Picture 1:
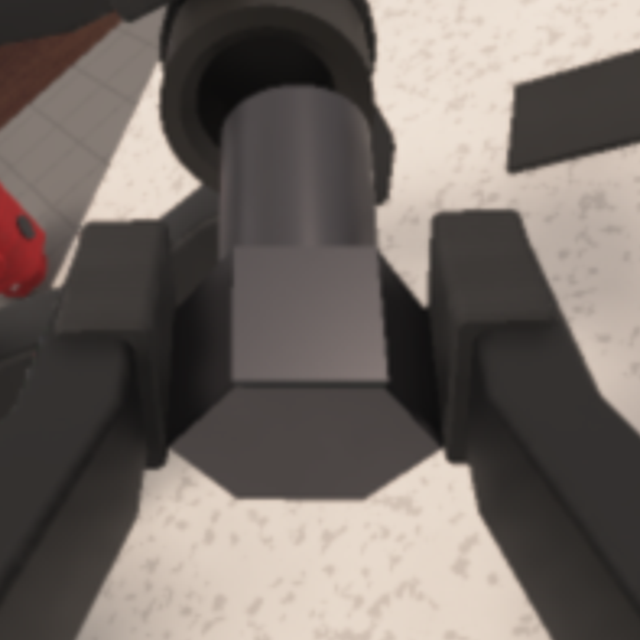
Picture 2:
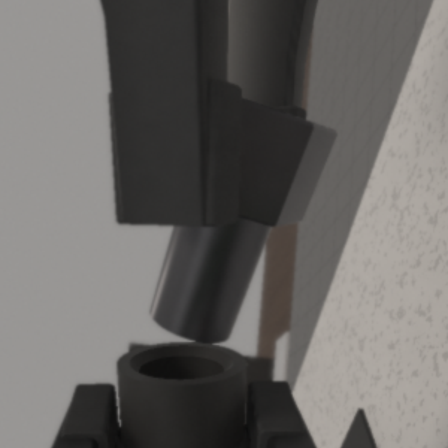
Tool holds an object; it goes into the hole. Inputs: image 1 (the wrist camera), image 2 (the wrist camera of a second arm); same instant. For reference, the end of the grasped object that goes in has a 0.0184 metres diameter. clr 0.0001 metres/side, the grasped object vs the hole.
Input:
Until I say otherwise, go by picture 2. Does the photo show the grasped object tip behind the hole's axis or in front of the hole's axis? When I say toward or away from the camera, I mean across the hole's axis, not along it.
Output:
Behind

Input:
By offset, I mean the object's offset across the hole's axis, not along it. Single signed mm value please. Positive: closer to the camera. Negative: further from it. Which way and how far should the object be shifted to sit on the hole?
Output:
3

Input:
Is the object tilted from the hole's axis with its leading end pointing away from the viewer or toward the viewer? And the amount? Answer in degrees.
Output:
Away, 9°

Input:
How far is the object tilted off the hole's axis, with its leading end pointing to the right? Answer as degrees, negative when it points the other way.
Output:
-17

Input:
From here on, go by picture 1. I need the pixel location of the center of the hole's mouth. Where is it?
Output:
x=266, y=109

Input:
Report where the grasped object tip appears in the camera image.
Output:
x=295, y=139

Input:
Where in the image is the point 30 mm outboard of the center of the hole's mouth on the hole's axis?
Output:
x=263, y=232

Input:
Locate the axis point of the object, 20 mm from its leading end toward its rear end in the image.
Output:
x=299, y=269

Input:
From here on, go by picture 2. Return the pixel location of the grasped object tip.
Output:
x=190, y=322

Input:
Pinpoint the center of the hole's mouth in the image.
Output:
x=181, y=360

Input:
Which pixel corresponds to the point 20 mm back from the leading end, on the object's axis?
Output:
x=220, y=232

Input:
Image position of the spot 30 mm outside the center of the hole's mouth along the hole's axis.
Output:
x=179, y=214

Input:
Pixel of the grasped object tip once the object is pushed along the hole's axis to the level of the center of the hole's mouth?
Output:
x=190, y=356

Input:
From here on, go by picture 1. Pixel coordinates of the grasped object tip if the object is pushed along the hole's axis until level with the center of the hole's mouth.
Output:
x=294, y=111
